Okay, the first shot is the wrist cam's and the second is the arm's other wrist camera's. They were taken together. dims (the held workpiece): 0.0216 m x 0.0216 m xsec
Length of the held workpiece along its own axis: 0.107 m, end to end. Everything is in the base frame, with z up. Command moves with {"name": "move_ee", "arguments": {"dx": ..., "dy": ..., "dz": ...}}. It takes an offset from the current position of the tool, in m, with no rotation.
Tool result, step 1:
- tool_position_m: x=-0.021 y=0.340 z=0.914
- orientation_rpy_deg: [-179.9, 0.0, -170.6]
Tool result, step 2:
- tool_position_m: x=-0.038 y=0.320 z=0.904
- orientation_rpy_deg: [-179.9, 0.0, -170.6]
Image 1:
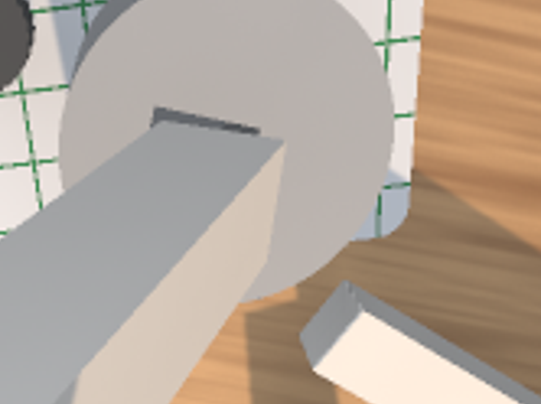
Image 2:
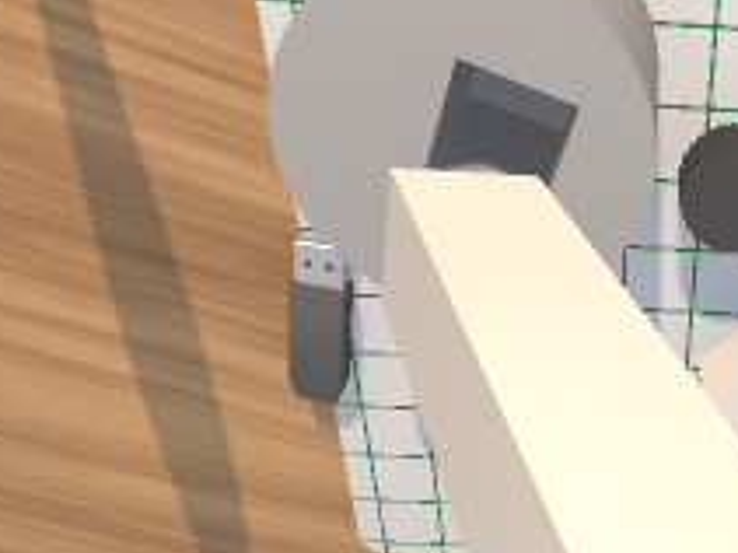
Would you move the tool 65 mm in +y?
{"name": "move_ee", "arguments": {"dx": 0.000, "dy": 0.065, "dz": 0.000}}
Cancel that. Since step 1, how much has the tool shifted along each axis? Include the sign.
x=-0.017 y=-0.020 z=-0.010
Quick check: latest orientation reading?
[-179.9, 0.0, -170.6]
